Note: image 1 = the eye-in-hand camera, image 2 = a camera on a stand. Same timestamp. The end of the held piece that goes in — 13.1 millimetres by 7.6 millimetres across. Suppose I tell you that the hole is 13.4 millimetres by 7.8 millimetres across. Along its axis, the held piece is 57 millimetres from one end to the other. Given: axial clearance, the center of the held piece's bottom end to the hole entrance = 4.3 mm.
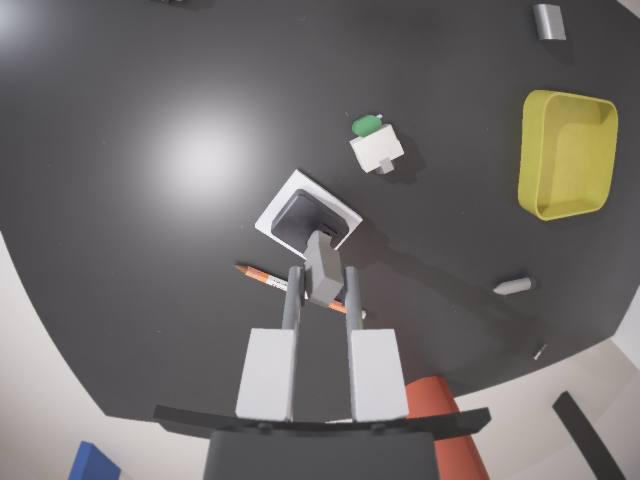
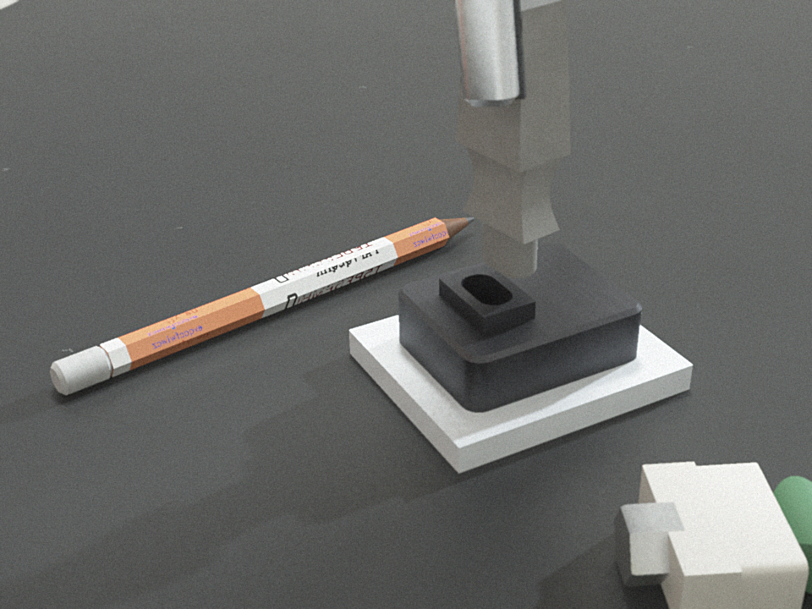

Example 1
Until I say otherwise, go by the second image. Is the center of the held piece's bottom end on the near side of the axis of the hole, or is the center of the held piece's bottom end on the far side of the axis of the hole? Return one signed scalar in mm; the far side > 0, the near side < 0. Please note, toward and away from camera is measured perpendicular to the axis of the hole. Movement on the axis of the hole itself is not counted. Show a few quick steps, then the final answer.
The second image: leading end at [509, 264], hole at [486, 289]
The first image: leading end at [315, 238], hole at [321, 240]
Let g be the gap along the axis, d the offset away from the second image's camera, and s the offset to the right in the second image
s ≈ 4.5 mm
In the second image it looks 5.3 mm out along the axis: 0.86 g + 0.51 d - 0.01 s = 5.3
In the first image it looks -3.6 mm across the axis (right is positive): -0.99 d - 0.1 s = -3.6
Solving: g = 4.3 mm, d = 3.2 mm
So: 3.2
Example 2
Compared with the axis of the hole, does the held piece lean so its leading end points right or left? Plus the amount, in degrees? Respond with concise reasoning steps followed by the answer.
Leading end at [509, 264]
30 mm back along its center line: [512, 132]
If it were straight, that would be at [513, 132]
The difference has a component of 1.0 px left
At about 5.08 px/mm, that's 1.0 / 5.08 = 0.2 mm
Its rear end leans asin(0.2 / 30) = 0° that way
So: 0°
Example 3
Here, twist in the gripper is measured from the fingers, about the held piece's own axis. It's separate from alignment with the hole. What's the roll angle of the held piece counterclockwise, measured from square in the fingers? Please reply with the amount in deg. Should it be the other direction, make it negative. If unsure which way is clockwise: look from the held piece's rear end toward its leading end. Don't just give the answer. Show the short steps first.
Across its leading end, its midline runs from [496, 270] to [521, 259]
Square in the fingers, that would run from [503, 272] to [514, 257]
So it's rolled about 30° clockwise
So: -30
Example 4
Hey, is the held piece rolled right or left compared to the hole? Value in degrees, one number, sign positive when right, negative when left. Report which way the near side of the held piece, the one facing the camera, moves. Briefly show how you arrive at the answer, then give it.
Across its leading end, its midline runs from [496, 270] to [521, 259]
Matched to the hole, that would run from [494, 269] to [523, 260]
So it's rolled about 9° right
So: 9
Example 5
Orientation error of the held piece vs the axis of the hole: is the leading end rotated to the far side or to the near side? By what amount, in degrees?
Near side, 1°
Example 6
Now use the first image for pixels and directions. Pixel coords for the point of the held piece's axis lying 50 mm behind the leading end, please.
[324, 284]
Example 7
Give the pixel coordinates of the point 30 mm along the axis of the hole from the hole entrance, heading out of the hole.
[327, 263]
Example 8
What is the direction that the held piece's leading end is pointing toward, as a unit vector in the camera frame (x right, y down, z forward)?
[-0.10, -0.45, 0.89]
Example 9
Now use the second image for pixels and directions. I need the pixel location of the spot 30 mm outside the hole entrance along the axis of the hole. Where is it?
[489, 158]
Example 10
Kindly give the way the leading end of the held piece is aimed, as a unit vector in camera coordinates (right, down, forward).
[0.02, 0.86, 0.52]
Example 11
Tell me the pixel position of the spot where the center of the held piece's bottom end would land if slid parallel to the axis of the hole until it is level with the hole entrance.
[508, 282]
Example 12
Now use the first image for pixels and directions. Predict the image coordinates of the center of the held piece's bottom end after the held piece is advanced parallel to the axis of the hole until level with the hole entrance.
[314, 236]
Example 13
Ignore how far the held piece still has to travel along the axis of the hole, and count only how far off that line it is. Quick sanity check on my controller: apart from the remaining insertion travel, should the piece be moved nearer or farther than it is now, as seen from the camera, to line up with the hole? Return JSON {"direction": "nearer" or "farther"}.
{"direction": "farther"}
